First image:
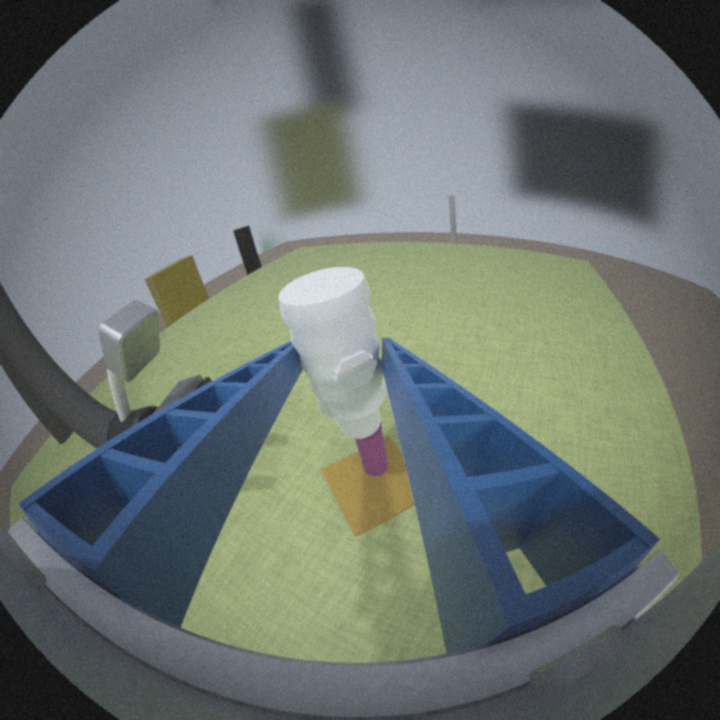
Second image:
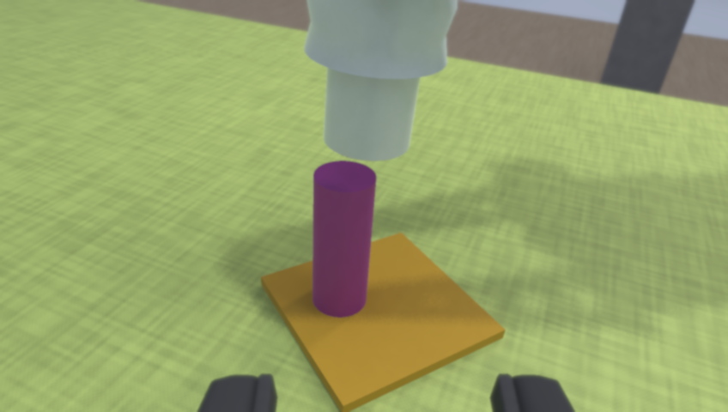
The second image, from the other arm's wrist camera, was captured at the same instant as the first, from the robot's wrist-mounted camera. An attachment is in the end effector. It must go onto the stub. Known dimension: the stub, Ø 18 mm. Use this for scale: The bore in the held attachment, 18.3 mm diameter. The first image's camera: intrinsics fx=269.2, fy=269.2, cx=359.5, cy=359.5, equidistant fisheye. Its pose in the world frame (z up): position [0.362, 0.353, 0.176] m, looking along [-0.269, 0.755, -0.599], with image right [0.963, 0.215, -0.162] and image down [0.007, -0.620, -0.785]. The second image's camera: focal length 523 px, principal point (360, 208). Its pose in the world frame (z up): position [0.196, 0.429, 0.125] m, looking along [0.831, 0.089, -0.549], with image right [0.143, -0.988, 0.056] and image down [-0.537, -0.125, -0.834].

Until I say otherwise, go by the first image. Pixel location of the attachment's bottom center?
(359, 421)

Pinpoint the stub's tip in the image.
(366, 427)

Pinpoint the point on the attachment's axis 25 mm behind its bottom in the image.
(350, 390)

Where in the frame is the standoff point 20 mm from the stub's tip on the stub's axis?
(361, 404)

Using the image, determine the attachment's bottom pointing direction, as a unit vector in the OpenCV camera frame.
[0.18, 0.76, 0.62]

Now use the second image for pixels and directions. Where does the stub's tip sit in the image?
(345, 175)

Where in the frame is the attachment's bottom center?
(366, 140)

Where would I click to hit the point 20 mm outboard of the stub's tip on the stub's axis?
(348, 109)

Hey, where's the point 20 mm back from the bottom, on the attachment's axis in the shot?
(374, 68)

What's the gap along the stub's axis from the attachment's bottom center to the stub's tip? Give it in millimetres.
12.2 mm

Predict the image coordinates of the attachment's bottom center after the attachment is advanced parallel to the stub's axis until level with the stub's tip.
(363, 179)

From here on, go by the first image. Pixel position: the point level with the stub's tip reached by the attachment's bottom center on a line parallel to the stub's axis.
(363, 434)

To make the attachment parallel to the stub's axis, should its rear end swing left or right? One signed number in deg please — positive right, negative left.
1

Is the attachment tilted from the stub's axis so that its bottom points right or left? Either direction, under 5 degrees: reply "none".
none

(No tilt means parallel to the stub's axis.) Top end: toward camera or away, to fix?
away

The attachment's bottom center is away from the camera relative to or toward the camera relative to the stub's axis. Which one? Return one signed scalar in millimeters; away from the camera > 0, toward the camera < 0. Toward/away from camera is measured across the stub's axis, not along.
-4.7

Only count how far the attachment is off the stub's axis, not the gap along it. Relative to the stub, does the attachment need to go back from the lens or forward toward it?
Back from the lens, 4.7 mm.

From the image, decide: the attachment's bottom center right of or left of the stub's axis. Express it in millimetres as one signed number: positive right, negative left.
-3.0

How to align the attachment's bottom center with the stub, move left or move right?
right
